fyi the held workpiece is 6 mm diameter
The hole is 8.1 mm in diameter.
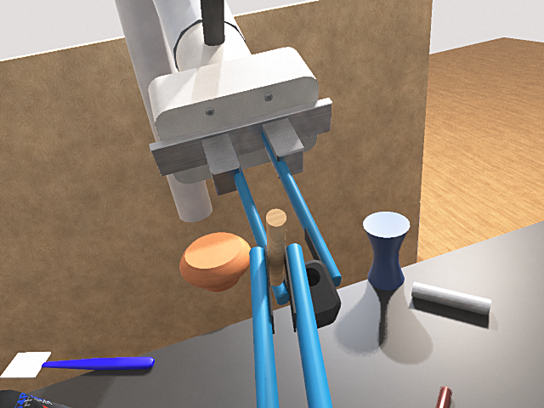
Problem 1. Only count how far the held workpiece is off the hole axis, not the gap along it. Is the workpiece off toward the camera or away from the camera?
toward the camera
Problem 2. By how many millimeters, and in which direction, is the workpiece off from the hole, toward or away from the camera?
3 mm toward the camera
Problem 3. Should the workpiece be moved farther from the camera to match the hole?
Yes
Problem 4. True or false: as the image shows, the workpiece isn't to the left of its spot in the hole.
False
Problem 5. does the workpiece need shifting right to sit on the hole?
yes
